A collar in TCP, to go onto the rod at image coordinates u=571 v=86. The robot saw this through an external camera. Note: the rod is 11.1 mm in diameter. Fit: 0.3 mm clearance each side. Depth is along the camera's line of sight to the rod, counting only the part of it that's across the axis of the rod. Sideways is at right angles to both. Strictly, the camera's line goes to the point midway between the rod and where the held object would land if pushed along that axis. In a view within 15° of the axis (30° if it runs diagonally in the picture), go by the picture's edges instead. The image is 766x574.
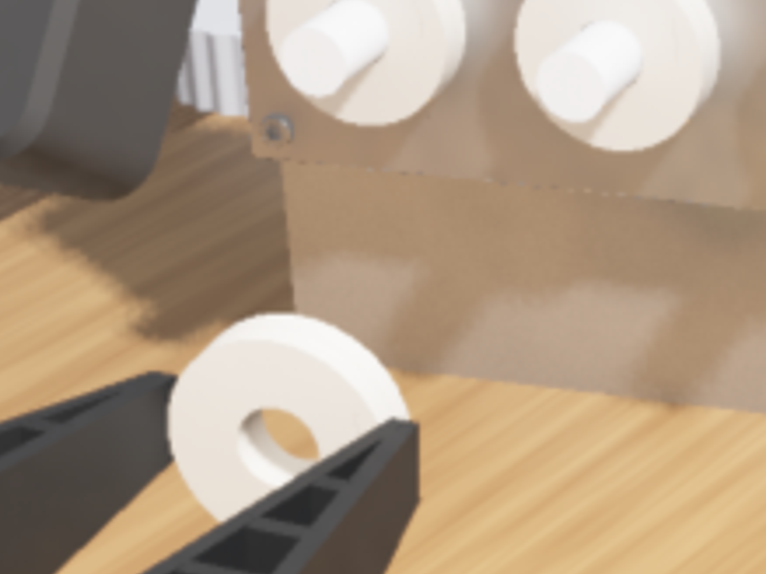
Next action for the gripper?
Tilt the collar's rear end 3° up in the image, pivoting on its leading end. Shift the collar 11.2 mm up in the image and 10.8 mm closer to the camera. Then guide it straight on.
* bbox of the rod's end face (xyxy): [537, 51, 605, 121]
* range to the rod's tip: 55.5 cm
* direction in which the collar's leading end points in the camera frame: [0.26, -0.35, 0.90]
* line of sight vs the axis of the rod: 33°
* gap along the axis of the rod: 84.2 mm
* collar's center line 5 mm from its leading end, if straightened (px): (284, 437)
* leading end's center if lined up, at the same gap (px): (297, 312)
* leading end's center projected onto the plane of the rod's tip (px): (573, 182)
